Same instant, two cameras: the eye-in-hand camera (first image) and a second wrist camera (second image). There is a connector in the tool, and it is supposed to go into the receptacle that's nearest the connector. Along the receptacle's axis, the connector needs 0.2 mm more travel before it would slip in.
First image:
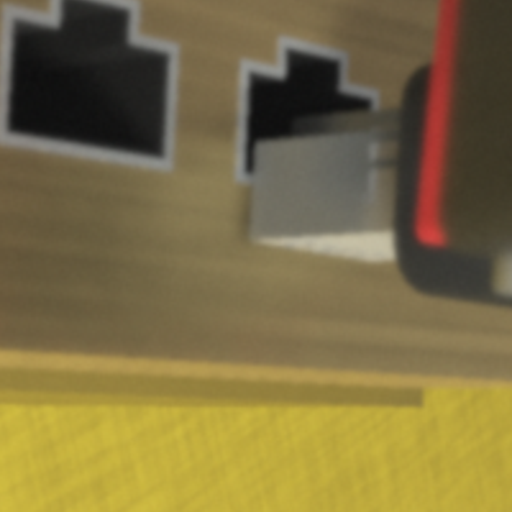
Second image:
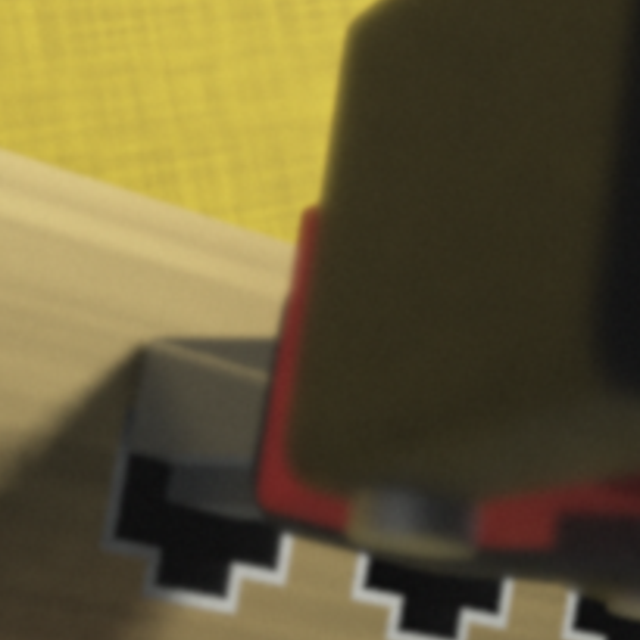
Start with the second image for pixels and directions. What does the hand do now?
Shift the connector 4.8 mm down in the image. Then guide it straight in.
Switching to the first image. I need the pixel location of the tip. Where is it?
[312, 203]
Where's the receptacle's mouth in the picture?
[309, 134]
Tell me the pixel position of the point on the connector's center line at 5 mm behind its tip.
[366, 199]
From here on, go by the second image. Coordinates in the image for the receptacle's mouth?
[207, 498]
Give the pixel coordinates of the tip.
[217, 417]
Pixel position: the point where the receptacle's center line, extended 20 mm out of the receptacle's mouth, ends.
[433, 514]
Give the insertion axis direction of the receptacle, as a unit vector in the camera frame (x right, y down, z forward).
[-0.72, -0.04, 0.69]
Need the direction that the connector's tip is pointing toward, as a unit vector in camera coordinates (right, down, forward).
[-0.72, -0.04, 0.69]
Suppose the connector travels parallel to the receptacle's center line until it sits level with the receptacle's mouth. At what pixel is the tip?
[215, 417]
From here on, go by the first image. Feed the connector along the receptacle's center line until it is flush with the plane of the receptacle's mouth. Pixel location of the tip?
[311, 203]
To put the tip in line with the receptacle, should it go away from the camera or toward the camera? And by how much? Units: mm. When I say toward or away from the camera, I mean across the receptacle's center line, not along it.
away, 0.5 mm
